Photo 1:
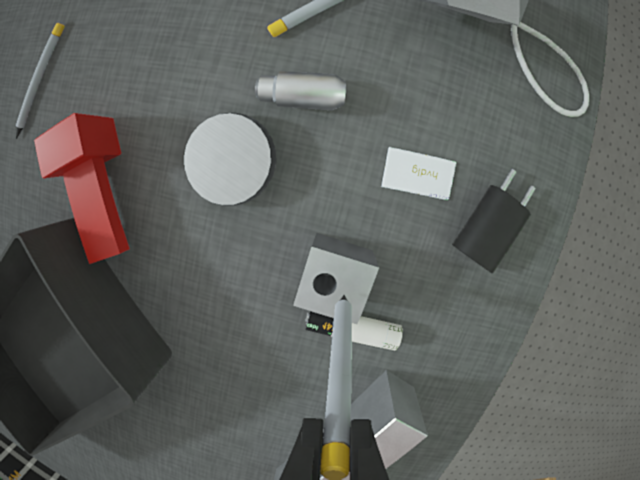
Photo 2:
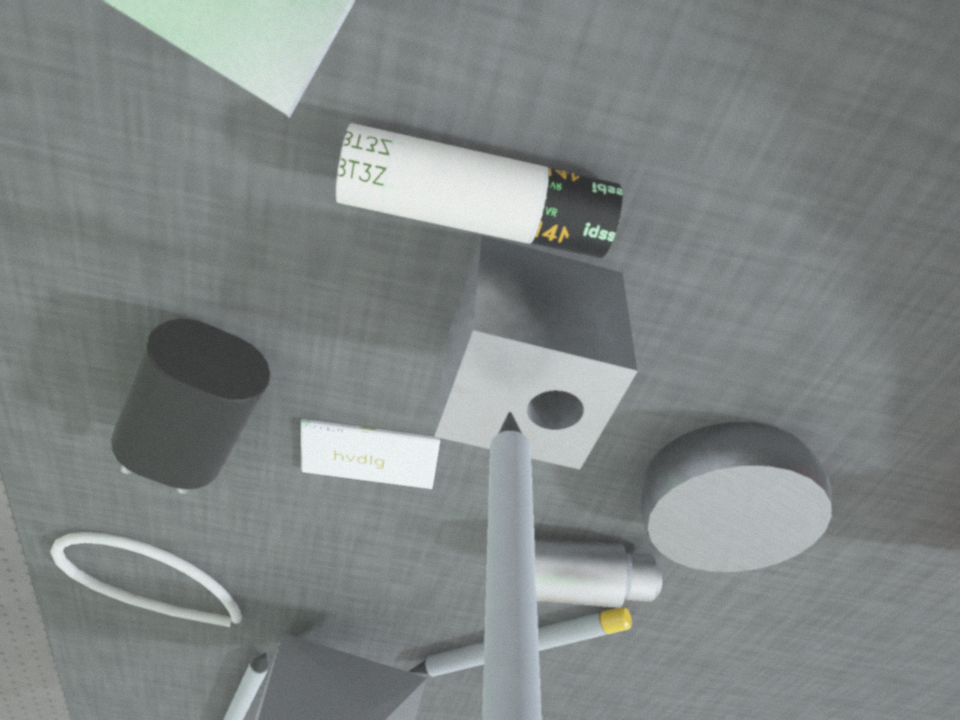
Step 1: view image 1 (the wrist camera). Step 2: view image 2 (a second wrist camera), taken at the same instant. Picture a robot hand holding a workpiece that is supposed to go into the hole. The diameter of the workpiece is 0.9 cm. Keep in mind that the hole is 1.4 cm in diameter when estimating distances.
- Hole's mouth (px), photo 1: (324, 284)
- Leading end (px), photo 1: (344, 295)
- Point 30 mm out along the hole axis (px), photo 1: (321, 305)
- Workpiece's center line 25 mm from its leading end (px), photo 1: (342, 321)
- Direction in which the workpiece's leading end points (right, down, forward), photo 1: [0.08, -0.37, 0.93]
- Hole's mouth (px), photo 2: (555, 410)
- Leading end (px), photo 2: (510, 413)
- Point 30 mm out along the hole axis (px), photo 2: (558, 510)
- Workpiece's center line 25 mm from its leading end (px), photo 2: (510, 485)
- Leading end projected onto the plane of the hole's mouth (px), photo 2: (510, 397)
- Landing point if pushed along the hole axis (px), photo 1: (343, 291)
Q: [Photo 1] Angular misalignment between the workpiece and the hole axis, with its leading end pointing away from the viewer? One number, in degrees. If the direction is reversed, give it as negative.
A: -9
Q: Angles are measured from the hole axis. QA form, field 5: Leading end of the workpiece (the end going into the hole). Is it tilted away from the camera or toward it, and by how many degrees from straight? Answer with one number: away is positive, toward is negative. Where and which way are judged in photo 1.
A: -9°
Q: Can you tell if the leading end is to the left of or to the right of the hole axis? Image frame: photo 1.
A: Right
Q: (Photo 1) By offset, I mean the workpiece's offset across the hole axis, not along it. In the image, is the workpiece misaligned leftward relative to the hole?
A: No
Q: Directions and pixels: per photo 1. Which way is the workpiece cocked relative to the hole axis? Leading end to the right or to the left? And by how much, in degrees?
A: 1° right
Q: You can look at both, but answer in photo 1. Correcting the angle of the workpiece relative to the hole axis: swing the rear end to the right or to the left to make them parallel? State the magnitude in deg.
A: 1° right
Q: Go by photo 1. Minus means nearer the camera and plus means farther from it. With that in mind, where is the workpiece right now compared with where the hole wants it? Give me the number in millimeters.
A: +4 mm
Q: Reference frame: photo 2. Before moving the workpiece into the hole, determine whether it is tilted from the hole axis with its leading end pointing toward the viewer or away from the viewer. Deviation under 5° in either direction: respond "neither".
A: Away
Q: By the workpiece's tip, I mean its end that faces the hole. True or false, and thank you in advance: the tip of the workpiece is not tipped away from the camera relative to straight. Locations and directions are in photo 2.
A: False
